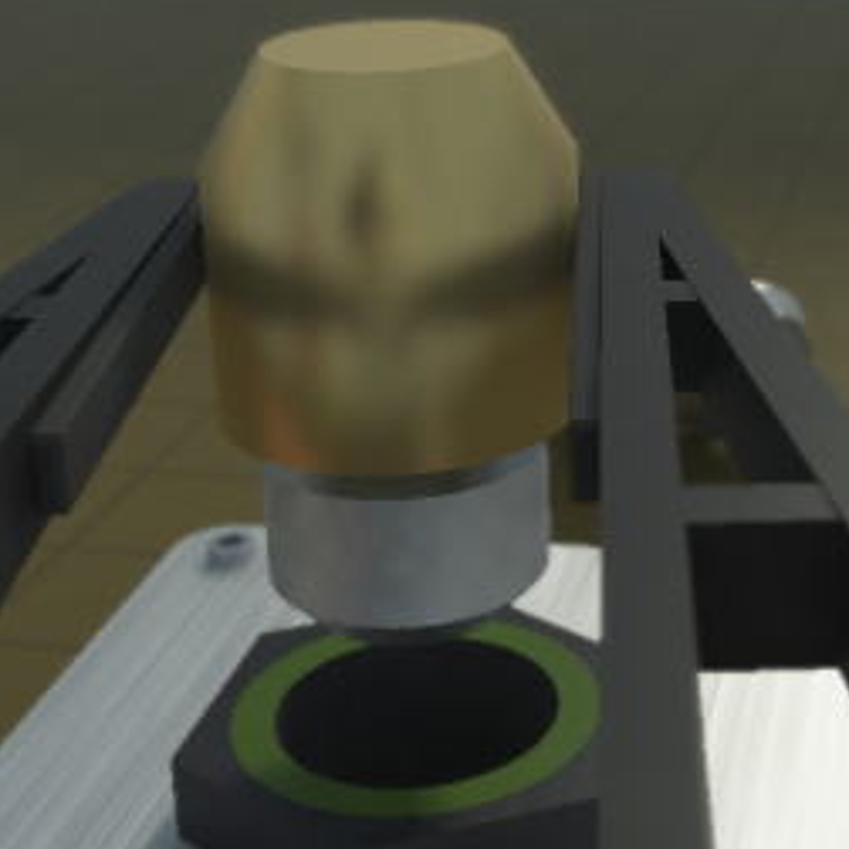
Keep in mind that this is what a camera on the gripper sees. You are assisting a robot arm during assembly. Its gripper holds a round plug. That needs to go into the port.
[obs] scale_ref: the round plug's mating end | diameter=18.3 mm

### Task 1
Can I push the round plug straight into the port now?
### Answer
Yes. It's lined up and straight, so guide it straight in.
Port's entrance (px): [417, 708]
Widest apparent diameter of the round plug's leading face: 195 px
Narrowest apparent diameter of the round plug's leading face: 91 px
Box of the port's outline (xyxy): [273, 636, 559, 790]
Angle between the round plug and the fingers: 90.4 degrees
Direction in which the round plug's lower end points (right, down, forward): [0.01, 0.96, 0.27]
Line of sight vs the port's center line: 59.0 degrees
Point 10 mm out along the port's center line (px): [410, 573]
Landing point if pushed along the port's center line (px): [418, 708]
